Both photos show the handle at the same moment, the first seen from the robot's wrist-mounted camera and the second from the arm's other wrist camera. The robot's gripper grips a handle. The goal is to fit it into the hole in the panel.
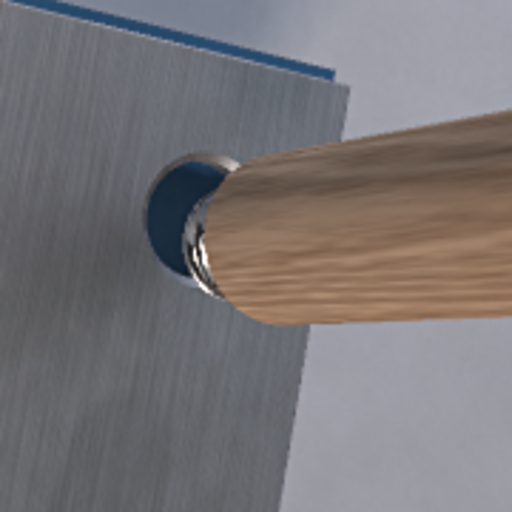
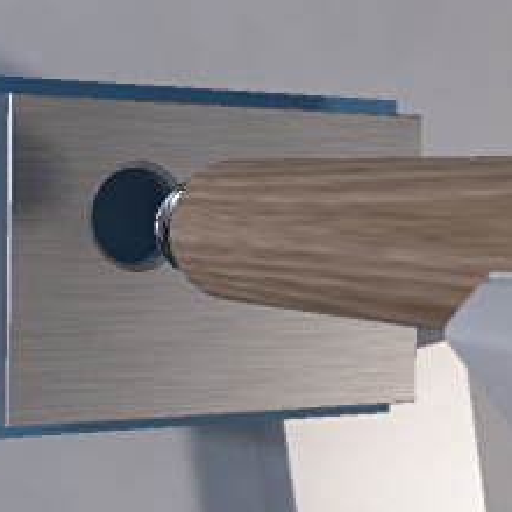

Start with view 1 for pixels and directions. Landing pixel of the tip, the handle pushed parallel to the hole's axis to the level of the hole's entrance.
(189, 240)

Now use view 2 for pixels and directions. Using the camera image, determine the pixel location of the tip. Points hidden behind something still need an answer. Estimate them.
(198, 227)

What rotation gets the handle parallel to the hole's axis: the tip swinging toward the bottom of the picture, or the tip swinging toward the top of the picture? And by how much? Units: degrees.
Down, 1 deg

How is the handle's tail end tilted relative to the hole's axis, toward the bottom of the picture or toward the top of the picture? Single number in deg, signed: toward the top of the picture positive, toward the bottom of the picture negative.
-1

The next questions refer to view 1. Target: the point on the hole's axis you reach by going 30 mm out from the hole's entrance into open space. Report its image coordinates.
(307, 224)

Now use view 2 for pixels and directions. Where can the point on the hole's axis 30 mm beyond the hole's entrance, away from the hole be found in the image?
(229, 216)

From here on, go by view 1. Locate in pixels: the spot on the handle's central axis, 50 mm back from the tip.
(453, 220)

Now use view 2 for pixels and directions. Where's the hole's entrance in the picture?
(138, 216)

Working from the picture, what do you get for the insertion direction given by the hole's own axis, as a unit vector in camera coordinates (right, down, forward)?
[-0.41, -0.04, 0.91]

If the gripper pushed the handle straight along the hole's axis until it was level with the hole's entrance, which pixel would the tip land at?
(155, 226)

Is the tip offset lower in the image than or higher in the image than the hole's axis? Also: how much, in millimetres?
Lower, 1.7 mm

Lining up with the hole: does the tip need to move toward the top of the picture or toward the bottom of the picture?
Up

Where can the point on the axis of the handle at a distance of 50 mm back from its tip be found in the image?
(368, 239)

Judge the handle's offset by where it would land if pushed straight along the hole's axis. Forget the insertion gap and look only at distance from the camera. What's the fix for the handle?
Move it toward the camera.

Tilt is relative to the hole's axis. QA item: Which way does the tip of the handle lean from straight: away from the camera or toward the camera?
The tip leans 5° away from the camera.

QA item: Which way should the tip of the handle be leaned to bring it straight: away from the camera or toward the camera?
The tip should be leaned 5° toward the camera.

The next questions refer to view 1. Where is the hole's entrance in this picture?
(204, 219)

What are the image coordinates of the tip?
(235, 244)

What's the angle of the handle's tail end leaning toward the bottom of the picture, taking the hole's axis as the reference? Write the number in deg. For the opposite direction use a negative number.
-5

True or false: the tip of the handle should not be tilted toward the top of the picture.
False
